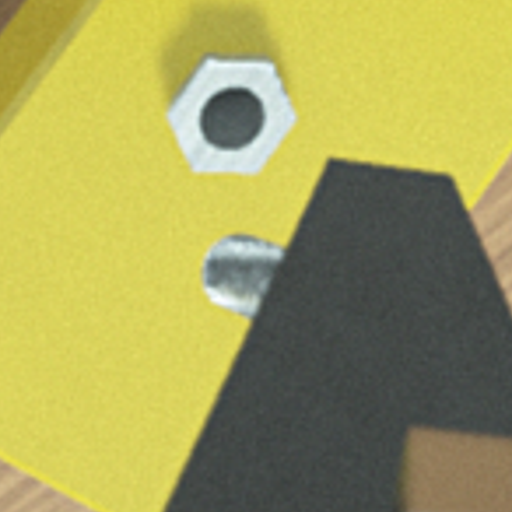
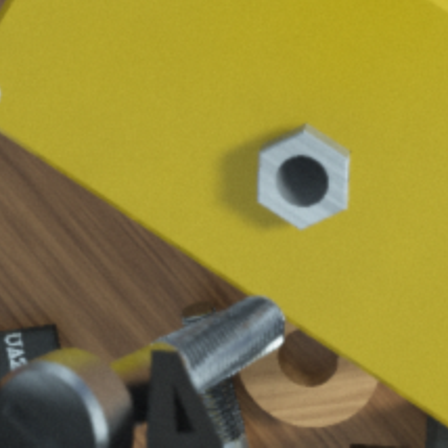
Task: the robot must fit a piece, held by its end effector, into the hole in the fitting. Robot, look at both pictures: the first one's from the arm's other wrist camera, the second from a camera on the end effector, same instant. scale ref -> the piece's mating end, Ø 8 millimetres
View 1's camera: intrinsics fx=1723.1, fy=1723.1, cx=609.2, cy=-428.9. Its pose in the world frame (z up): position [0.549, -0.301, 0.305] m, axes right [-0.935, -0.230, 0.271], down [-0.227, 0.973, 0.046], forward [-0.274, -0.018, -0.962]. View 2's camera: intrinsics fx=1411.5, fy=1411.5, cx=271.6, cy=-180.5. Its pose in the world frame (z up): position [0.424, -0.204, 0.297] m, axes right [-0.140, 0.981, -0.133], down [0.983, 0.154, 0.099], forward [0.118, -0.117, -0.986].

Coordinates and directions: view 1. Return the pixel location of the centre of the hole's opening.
(232, 118)
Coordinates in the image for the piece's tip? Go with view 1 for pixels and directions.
(234, 269)
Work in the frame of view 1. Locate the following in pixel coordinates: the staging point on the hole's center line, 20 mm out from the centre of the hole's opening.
(241, 172)
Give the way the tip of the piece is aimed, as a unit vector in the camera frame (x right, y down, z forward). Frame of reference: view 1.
[-0.47, 0.22, 0.85]
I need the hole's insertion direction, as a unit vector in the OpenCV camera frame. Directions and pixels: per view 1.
[-0.27, -0.05, 0.96]
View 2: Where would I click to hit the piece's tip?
(261, 323)
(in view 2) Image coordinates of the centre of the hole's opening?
(302, 181)
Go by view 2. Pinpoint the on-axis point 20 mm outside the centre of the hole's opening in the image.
(288, 225)
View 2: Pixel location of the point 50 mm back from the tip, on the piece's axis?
(69, 423)
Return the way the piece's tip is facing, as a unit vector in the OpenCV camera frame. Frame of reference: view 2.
[0.41, 0.11, 0.91]
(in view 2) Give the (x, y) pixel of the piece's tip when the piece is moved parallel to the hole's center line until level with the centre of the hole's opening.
(300, 196)
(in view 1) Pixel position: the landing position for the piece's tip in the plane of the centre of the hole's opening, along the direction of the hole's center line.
(213, 117)
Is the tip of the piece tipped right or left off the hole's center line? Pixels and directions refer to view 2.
Right
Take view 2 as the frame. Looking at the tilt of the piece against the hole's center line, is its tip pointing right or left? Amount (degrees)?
Right, 19°
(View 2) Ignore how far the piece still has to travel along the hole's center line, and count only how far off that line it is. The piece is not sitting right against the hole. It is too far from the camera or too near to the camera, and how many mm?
Too far from the camera, by 2.6 mm.
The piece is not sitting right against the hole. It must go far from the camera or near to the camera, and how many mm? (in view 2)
Near to the camera, by 2.6 mm.
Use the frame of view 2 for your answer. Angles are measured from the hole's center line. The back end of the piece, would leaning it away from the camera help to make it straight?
Yes
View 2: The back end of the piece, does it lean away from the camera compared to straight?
No
